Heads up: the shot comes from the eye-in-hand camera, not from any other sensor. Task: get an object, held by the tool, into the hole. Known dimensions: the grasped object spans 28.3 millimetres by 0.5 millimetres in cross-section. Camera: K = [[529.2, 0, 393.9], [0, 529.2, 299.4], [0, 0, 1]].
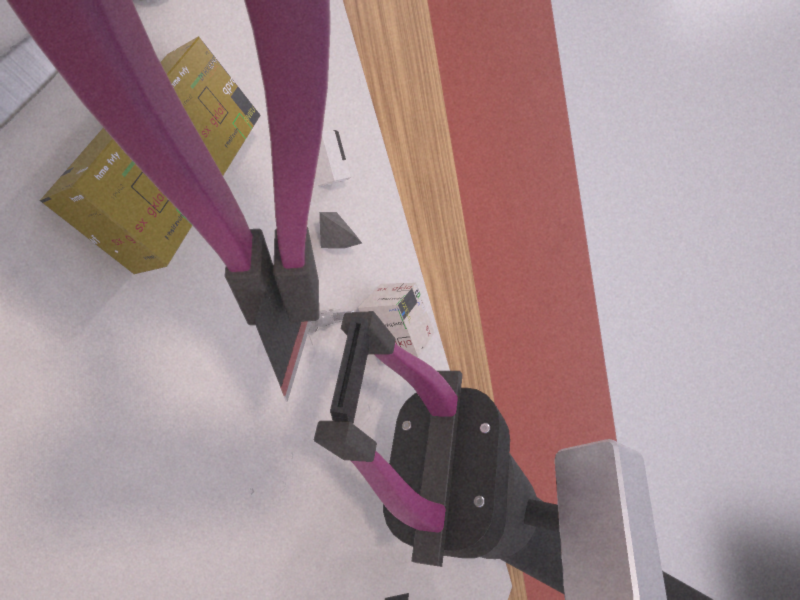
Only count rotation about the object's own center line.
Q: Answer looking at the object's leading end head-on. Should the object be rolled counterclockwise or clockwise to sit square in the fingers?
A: clockwise
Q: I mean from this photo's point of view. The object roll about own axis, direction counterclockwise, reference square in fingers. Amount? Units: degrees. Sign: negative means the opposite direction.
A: -15
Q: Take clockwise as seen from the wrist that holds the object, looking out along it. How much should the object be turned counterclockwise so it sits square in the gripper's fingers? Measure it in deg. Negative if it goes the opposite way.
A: 15
